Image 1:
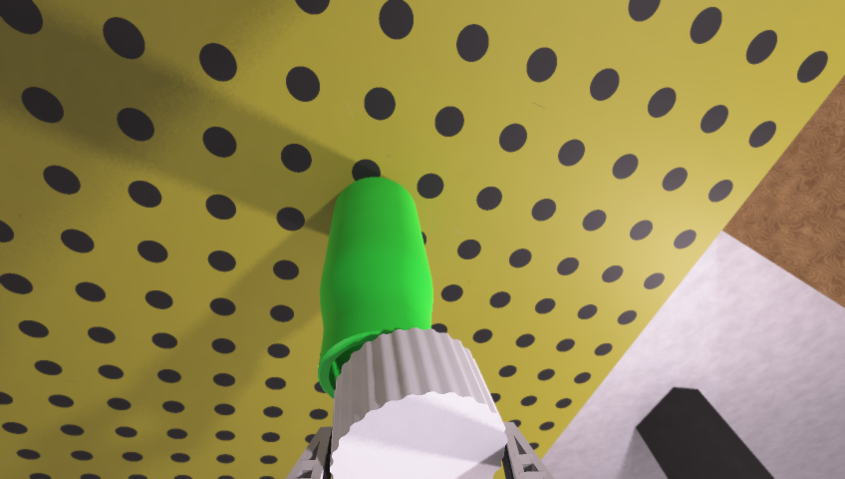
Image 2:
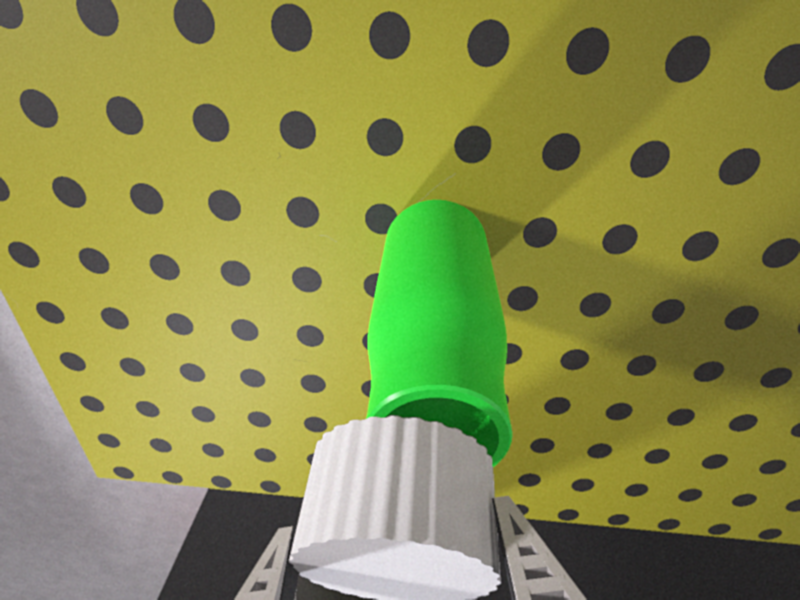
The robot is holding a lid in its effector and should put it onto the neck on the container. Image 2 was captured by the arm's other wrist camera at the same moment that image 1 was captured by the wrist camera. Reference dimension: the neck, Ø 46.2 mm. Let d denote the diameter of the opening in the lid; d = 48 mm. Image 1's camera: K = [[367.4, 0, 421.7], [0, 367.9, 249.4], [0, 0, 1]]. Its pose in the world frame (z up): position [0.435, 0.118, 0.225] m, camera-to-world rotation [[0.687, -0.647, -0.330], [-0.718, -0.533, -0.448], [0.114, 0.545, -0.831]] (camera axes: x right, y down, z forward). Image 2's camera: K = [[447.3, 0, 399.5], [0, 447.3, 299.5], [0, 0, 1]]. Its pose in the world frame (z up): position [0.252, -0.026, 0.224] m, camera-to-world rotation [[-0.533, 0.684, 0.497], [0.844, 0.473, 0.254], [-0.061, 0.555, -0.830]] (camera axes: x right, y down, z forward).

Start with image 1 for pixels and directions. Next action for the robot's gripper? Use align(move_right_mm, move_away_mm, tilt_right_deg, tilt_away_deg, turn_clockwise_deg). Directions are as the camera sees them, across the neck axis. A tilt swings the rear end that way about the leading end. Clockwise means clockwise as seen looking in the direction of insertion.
align(-10.8, 0.6, -3, 10, 0)
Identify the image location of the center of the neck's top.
(379, 375)
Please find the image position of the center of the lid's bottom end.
(408, 388)
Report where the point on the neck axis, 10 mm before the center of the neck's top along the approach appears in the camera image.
(379, 398)
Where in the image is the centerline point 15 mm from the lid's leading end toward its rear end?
(414, 420)
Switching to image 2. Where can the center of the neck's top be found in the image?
(437, 440)
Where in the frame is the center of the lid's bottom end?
(402, 464)
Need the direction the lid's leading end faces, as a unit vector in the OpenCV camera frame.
[0.08, -0.69, 0.72]
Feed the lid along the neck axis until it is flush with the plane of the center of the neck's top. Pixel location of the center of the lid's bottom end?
(404, 444)
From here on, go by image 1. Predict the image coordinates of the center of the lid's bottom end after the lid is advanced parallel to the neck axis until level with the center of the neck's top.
(406, 372)
